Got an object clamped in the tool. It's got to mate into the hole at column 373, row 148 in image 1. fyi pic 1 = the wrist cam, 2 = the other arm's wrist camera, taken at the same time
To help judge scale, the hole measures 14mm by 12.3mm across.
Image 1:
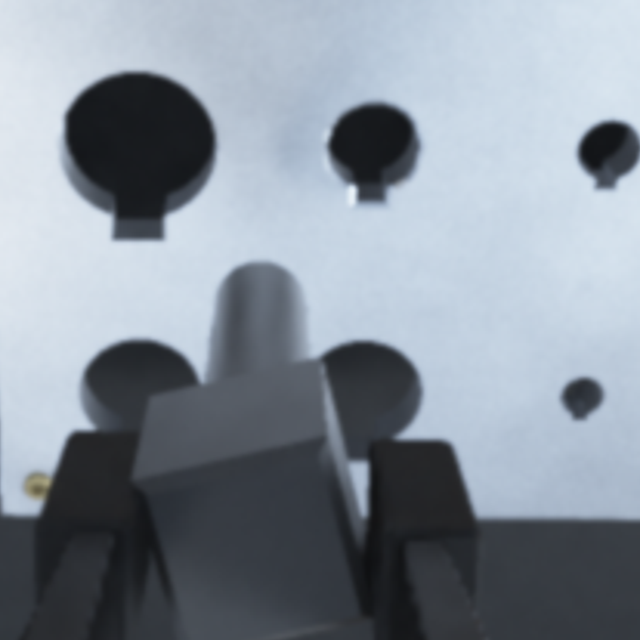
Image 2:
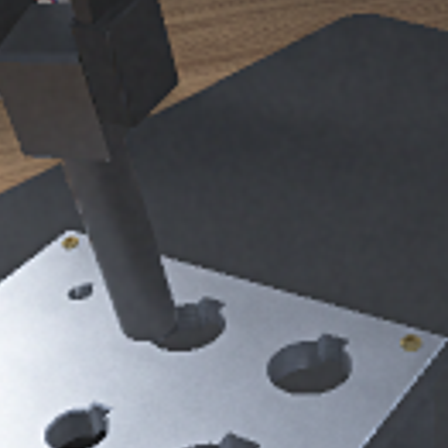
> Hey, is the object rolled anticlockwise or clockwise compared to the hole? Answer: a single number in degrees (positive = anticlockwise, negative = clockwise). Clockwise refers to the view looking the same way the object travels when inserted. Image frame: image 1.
15

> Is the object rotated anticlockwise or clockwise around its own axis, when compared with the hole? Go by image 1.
Anticlockwise

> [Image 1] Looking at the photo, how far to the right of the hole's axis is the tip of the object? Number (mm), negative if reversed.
-17

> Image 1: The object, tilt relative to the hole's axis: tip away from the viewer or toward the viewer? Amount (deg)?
10° away

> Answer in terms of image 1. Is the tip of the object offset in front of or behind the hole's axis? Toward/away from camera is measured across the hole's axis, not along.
Behind

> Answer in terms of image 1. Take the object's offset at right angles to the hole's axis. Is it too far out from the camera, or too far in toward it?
Too far out from the camera, 7 mm.

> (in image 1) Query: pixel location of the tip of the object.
[260, 305]

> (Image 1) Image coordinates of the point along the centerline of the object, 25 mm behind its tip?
[258, 382]

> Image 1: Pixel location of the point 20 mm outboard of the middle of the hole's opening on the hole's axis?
[391, 209]

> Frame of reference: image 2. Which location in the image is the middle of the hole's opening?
[77, 430]

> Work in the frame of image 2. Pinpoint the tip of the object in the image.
[148, 319]

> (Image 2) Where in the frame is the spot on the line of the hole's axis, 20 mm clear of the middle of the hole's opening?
[55, 349]

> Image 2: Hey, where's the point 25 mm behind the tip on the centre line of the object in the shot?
[114, 215]

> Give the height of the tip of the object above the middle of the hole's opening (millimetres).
25

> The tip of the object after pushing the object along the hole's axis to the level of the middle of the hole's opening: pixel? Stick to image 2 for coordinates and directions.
[169, 423]

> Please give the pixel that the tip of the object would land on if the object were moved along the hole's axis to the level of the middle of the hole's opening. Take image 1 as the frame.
[254, 219]
